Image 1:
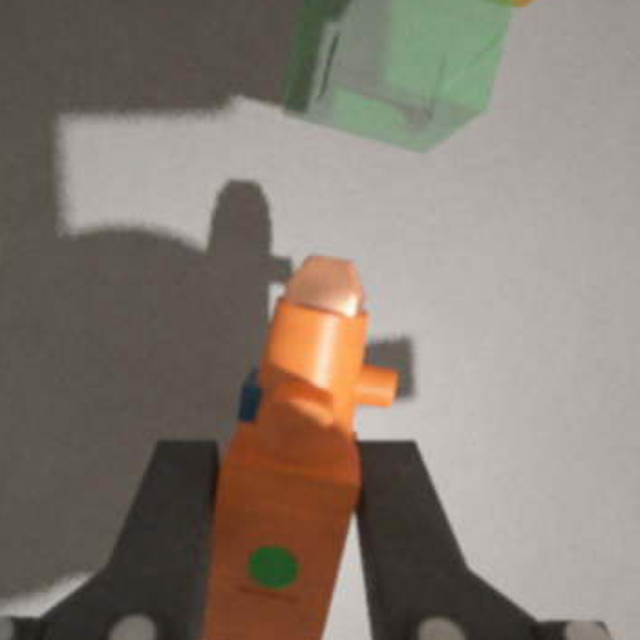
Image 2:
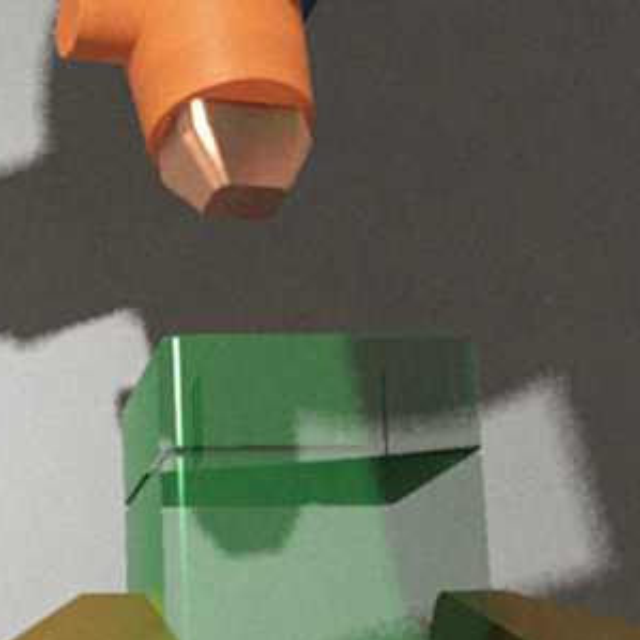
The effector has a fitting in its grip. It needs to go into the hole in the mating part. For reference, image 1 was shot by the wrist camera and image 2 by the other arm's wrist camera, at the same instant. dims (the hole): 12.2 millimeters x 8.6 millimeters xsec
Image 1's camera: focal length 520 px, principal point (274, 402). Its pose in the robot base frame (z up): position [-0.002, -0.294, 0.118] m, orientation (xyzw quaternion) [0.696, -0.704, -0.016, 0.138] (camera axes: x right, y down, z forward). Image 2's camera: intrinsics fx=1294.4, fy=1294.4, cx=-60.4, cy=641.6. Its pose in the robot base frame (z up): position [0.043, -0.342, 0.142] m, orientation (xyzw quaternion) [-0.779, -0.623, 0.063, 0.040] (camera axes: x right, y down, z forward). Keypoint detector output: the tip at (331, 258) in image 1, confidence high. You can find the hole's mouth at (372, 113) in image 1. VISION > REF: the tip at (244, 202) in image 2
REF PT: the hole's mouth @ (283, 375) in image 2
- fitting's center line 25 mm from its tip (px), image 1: (299, 428)
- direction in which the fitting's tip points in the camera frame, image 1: [0.15, -0.92, -0.37]
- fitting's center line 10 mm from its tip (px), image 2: (222, 96)
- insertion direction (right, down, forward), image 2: [0.01, 0.99, -0.13]
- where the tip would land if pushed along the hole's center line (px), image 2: (253, 405)
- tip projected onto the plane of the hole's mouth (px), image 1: (359, 133)
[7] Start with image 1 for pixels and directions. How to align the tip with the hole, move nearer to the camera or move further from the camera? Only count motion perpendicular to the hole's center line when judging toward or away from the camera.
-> nearer
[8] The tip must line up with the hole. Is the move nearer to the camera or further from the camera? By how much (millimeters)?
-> 7 mm nearer
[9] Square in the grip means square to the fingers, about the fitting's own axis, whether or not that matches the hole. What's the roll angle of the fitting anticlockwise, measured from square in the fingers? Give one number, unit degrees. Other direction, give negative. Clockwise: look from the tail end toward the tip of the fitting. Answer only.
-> 6
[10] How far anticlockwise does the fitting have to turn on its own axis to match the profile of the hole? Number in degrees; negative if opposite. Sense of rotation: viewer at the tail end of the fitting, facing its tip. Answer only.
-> -12
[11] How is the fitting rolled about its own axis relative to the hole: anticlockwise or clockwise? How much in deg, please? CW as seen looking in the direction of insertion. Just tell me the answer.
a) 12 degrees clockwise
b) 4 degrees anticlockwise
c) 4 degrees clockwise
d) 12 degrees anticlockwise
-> d
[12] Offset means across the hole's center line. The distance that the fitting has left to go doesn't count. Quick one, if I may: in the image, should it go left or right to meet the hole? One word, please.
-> right
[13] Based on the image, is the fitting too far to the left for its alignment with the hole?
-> Yes
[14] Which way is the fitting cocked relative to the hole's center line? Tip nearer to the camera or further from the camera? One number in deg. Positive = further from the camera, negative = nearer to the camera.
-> -12
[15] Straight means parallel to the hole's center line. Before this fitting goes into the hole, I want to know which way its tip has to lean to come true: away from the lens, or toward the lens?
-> Away from the lens
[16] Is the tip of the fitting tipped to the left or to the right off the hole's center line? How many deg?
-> 2 degrees left
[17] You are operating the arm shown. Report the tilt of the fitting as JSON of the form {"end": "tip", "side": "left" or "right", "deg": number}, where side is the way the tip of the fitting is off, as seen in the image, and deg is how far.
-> {"end": "tip", "side": "left", "deg": 2}
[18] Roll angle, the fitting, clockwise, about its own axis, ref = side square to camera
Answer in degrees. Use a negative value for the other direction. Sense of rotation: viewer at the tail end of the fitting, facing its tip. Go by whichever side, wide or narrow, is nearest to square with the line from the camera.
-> 0
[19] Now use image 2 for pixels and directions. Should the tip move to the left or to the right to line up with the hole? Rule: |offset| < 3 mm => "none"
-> none
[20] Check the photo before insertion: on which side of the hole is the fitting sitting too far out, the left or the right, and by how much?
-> The left, 2 mm
